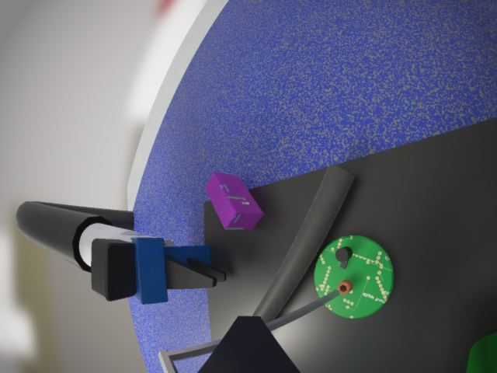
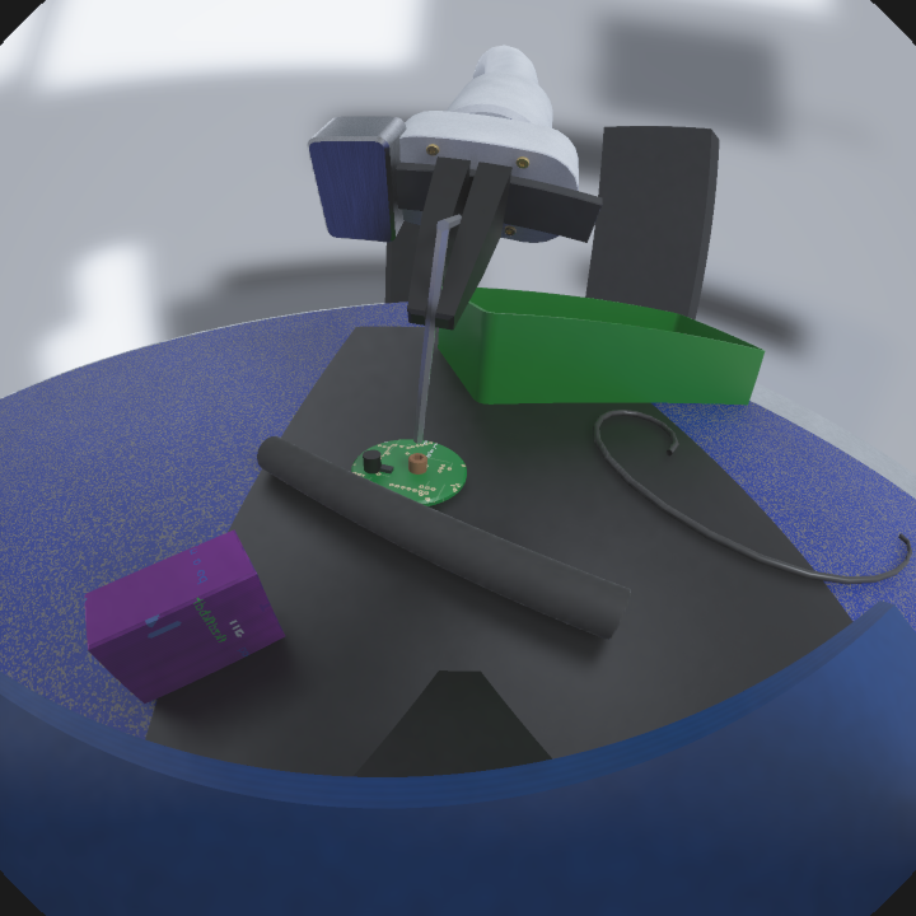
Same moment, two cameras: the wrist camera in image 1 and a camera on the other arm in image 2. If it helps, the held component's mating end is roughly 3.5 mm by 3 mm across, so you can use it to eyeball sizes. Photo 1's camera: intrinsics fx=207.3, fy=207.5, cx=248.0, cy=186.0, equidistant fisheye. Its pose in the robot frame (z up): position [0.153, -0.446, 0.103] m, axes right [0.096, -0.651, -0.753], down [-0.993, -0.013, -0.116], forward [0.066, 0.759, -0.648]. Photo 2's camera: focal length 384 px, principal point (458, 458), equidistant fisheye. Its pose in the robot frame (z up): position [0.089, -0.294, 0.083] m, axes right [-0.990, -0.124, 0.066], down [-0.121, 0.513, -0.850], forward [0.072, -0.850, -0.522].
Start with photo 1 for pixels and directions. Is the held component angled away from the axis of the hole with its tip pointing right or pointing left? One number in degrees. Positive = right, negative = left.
9
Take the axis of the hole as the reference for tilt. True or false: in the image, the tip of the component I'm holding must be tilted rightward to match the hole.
False
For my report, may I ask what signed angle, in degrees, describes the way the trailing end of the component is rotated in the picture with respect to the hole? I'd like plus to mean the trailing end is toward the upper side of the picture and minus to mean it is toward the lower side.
-4°
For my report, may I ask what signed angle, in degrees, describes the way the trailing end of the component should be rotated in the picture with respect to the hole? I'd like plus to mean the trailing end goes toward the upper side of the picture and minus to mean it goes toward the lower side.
+4°
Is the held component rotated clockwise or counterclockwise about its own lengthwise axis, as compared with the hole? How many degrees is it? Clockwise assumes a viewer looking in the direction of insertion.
Hard to tell from this view: probably between 6° clockwise and 30° counterclockwise. A closer look or another angle would help.
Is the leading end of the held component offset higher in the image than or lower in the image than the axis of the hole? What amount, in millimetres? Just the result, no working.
0 mm
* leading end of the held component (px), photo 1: (337, 292)
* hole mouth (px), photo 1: (343, 288)
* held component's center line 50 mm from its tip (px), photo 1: (242, 337)
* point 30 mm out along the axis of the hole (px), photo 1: (310, 310)
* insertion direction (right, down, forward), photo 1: [0.75, 0.12, 0.65]
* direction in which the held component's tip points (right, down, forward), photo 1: [0.84, 0.02, 0.54]
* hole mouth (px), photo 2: (417, 457)
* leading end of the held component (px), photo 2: (418, 441)
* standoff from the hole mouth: 7 mm
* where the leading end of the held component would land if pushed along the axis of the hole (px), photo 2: (417, 457)
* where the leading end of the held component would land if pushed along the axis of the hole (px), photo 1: (343, 288)
